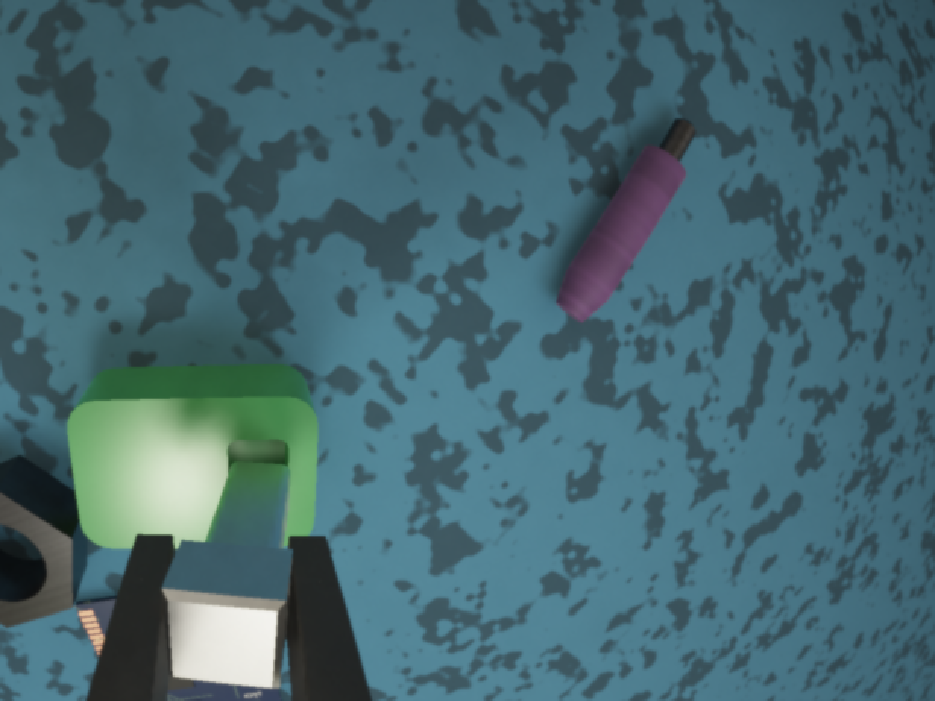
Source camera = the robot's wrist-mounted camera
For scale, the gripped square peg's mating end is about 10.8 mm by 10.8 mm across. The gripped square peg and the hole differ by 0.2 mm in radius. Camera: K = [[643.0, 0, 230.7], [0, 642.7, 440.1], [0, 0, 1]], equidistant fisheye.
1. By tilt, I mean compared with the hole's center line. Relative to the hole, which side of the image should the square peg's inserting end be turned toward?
Left
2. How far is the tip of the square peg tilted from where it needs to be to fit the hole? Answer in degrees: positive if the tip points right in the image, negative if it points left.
+8.4°
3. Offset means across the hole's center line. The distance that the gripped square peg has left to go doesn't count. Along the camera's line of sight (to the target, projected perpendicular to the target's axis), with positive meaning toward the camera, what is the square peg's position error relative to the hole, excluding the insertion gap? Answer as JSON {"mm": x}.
{"mm": -1.9}
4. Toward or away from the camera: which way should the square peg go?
Toward the camera
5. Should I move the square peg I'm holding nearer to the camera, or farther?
I should move it nearer.
